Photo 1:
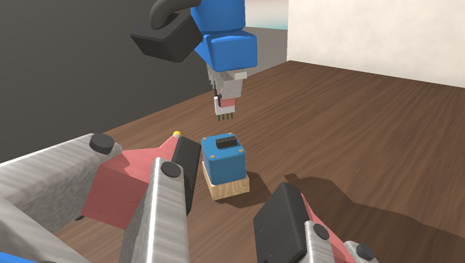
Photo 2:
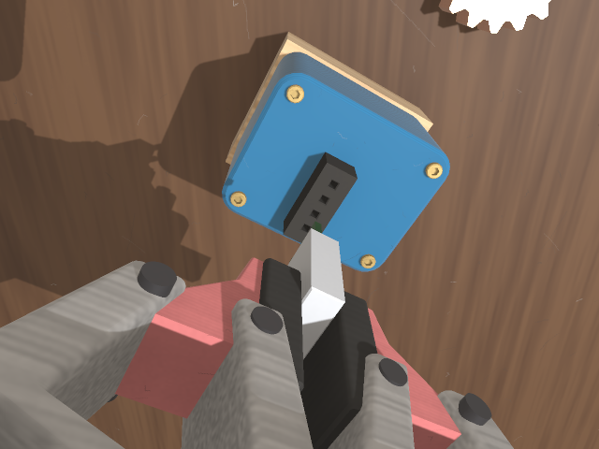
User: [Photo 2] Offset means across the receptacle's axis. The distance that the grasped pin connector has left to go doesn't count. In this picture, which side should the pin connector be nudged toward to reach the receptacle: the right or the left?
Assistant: It should be nudged toward the right.
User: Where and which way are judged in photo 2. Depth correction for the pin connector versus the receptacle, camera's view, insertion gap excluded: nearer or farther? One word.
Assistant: farther
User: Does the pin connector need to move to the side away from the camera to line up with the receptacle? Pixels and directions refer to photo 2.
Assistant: Yes
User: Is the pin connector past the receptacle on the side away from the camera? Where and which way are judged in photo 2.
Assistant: No
